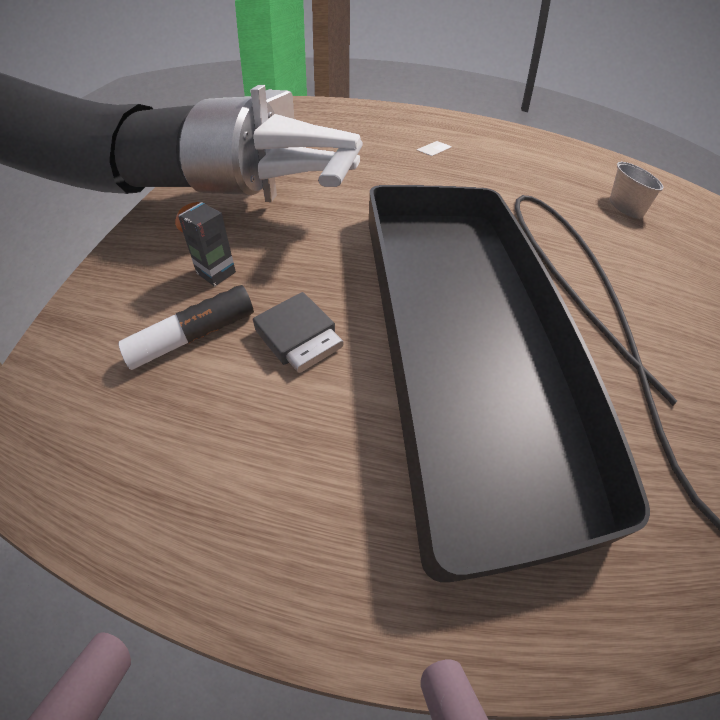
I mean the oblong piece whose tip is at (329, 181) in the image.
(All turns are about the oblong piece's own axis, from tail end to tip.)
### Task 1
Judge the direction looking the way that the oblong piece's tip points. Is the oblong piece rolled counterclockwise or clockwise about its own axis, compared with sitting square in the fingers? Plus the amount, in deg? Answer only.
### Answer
5 degrees clockwise
